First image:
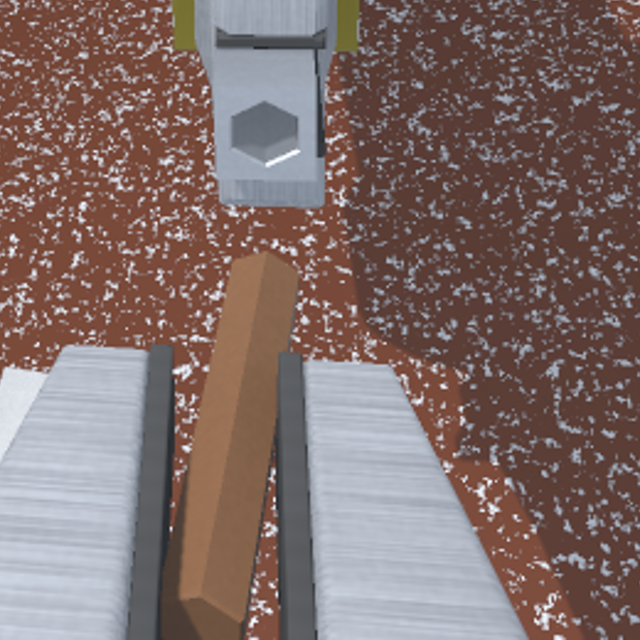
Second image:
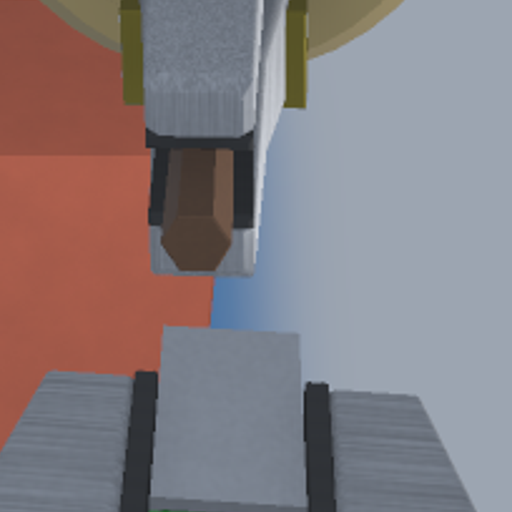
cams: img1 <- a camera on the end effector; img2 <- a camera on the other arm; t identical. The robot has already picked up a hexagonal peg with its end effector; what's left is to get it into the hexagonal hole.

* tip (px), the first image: [265, 279]
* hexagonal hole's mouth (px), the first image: [265, 134]
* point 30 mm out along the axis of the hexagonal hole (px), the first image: [270, 356]
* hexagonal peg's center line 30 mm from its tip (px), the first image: [210, 567]
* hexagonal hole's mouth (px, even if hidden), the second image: [229, 376]
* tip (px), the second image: [196, 244]
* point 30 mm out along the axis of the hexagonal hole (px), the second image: [233, 163]
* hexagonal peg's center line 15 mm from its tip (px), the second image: [200, 170]
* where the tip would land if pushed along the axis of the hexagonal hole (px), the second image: [189, 376]
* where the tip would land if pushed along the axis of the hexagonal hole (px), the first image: [262, 162]
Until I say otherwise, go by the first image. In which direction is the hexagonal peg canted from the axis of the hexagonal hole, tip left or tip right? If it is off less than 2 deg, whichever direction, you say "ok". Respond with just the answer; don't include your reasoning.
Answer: right
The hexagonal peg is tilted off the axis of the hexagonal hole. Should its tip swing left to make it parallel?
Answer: yes
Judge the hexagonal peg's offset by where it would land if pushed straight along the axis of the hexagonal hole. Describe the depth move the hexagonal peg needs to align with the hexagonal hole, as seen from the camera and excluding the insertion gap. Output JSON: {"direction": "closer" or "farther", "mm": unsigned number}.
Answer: {"direction": "closer", "mm": 3.5}
